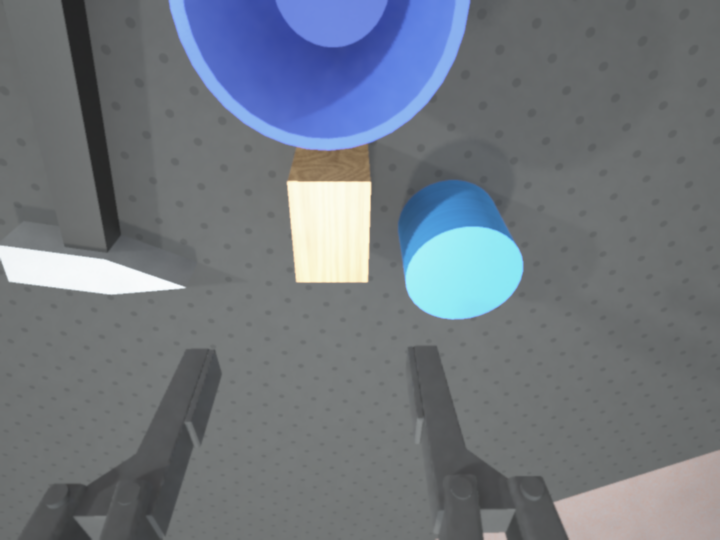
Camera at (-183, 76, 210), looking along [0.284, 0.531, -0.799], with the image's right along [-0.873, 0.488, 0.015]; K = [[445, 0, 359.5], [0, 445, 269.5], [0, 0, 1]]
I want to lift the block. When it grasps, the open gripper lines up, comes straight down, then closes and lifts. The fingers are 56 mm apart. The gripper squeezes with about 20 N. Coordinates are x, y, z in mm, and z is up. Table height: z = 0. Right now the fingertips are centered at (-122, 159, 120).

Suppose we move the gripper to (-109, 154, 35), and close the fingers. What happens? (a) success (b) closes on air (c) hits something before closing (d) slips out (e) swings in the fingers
c
